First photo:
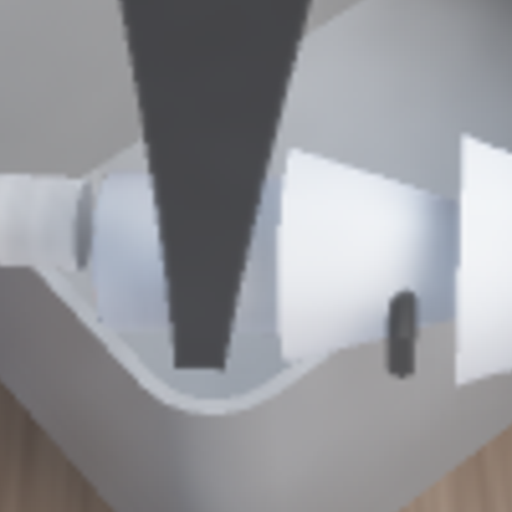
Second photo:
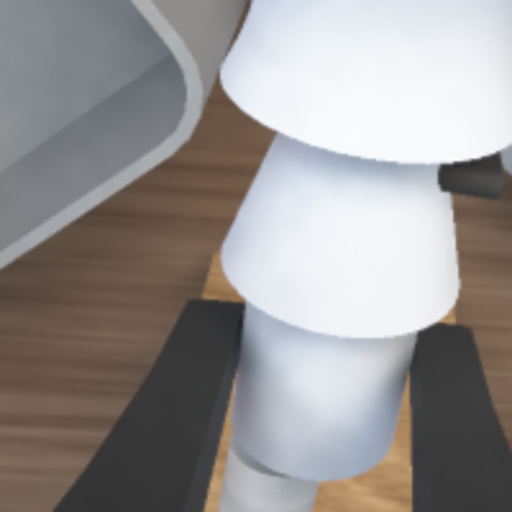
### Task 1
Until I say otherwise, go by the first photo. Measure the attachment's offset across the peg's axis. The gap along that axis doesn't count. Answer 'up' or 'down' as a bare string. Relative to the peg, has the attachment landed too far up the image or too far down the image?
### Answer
down
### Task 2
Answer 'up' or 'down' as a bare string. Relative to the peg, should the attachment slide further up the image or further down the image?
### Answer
up
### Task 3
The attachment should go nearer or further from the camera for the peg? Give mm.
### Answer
Further, 1.8 mm.
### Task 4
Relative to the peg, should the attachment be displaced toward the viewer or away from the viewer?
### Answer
Away from the viewer
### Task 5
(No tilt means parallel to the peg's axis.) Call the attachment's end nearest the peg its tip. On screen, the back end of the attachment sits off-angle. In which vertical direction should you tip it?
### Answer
Down
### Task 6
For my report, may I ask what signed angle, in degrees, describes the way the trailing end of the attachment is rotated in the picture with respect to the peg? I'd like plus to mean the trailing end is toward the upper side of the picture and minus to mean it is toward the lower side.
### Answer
+2°
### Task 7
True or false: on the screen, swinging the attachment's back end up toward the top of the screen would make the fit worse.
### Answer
True
